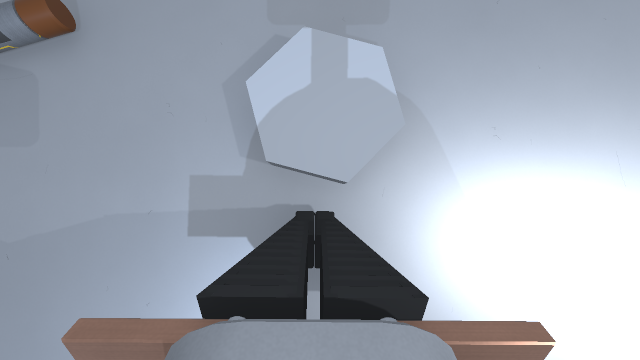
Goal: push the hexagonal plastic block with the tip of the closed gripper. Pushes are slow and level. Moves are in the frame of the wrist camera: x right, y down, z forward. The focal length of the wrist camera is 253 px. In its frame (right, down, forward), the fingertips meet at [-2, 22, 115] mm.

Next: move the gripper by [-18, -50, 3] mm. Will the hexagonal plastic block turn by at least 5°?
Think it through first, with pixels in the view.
The push goes from [314, 227] to [277, 119].
In the view, it goes mostly up.
The center of mass is at [324, 108].
The push's line passes left of the center of mass.
Pushing up, left of the center of mass, turns it clockwise.
Answer: Yes

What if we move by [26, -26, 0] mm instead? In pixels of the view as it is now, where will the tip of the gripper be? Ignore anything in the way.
[371, 170]
